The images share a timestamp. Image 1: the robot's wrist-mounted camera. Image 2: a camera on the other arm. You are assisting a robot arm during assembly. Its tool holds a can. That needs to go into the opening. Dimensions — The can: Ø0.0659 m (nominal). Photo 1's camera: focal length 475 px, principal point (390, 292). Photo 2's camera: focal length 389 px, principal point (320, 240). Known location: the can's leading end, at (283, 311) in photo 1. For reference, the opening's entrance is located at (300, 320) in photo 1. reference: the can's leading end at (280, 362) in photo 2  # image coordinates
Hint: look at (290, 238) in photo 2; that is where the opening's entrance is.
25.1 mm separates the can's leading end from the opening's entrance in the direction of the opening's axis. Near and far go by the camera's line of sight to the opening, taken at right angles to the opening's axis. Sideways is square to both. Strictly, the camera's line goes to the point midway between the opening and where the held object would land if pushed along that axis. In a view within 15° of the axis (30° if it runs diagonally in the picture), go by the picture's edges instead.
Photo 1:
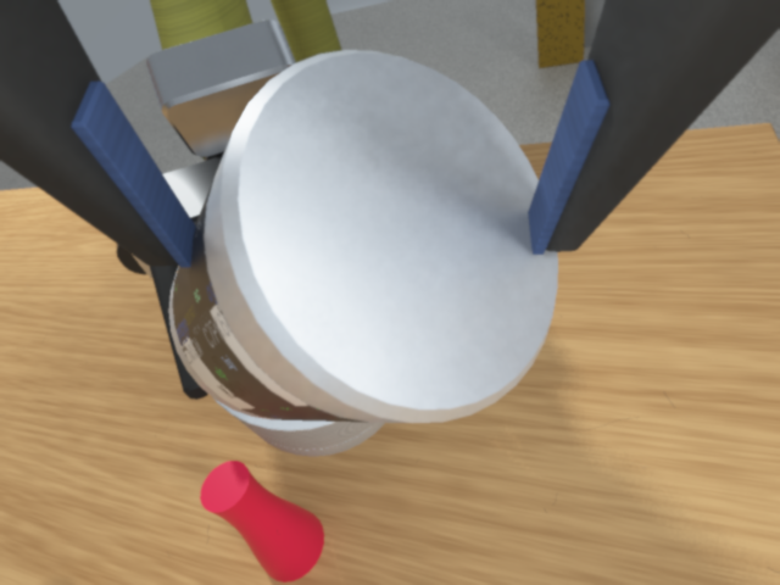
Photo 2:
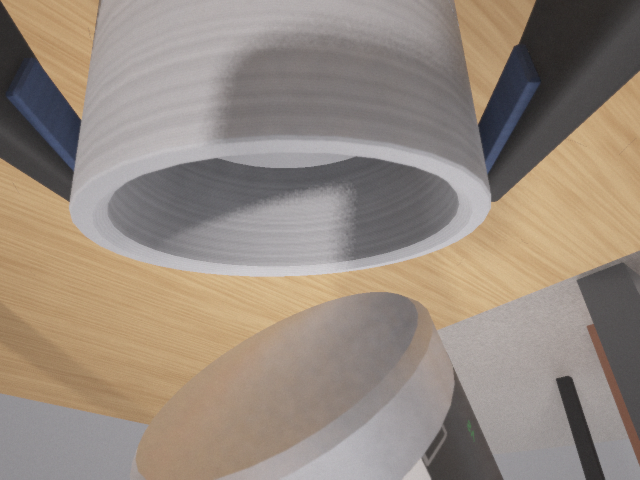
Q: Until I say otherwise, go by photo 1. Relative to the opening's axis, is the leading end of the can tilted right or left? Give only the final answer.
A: left

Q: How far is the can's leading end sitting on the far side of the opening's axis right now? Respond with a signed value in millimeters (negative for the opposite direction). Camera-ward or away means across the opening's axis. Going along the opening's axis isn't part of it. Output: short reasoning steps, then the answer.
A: Photo 1: leading end at (283, 311), opening at (300, 320)
Photo 2: leading end at (280, 362), opening at (290, 238)
Let g be the gap along the axis, d the offset away from photo 1's camera, and s the offset to the right in photo 1
s ≈ -4.0 mm
In photo 1 it looks 4.8 mm out along the axis: 0.45 g + 0.89 d + 0.02 s = 4.8
In photo 2 it looks 26.3 mm out along the axis: 0.96 g - 0.29 d - 0.04 s = 26.3
Solving: g = 25.1 mm, d = -7.2 mm
Answer: -7.2

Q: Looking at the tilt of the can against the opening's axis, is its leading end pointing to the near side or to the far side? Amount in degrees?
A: 26° to the far side
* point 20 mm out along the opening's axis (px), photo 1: (290, 295)
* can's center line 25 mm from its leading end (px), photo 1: (310, 294)
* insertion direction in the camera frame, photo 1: [0.01, 0.47, 0.88]
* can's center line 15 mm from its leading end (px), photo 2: (310, 421)
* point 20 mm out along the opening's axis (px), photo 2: (292, 335)
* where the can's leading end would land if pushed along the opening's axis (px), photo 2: (277, 249)
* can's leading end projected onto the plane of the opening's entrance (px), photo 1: (297, 341)

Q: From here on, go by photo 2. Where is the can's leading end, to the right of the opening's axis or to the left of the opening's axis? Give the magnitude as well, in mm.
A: 2.7 mm left

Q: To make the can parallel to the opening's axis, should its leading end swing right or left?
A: right

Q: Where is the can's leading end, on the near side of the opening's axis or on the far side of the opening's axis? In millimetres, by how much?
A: 7.9 mm to the far side
